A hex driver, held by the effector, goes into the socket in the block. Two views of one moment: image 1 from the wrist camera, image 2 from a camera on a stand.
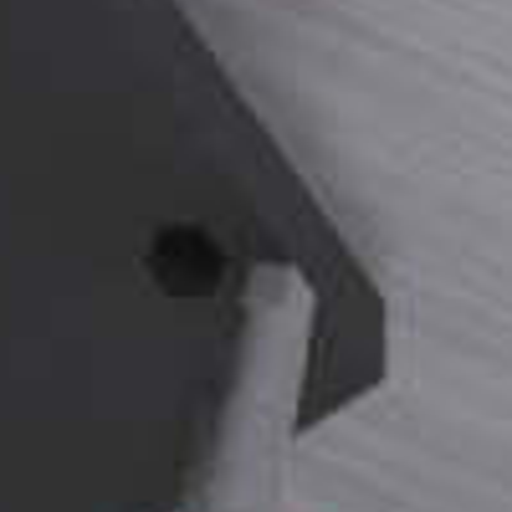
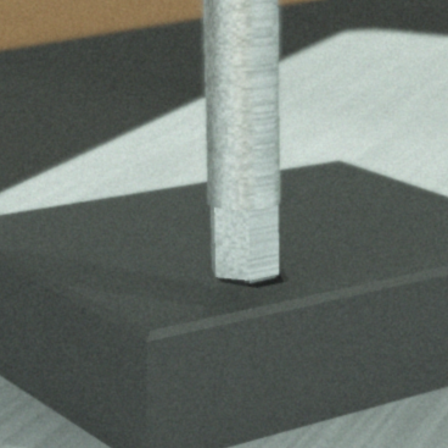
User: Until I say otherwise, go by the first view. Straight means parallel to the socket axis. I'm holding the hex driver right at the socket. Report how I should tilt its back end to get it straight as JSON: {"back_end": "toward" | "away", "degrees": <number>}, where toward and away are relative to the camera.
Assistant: {"back_end": "toward", "degrees": 3.2}
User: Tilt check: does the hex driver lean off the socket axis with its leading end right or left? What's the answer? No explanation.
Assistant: Right
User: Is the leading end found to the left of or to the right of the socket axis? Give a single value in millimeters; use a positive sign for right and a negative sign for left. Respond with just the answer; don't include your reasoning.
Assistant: 12
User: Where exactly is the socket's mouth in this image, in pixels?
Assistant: (184, 264)
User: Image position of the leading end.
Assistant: (276, 294)
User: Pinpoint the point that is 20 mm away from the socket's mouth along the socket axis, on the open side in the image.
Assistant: (164, 354)
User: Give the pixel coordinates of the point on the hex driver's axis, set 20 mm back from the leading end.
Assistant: (253, 397)
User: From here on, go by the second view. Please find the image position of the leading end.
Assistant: (245, 275)
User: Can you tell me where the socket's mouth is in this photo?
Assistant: (251, 274)
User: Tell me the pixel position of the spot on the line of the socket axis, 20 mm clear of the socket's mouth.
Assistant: (256, 136)
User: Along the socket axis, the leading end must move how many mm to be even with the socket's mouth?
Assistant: 4 mm
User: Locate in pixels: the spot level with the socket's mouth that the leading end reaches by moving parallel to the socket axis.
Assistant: (244, 301)
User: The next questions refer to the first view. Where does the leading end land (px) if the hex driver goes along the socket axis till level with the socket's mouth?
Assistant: (278, 279)
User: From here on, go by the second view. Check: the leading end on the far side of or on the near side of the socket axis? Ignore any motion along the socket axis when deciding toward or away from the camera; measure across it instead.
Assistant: Near side
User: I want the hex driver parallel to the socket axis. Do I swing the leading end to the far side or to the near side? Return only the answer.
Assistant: Far side
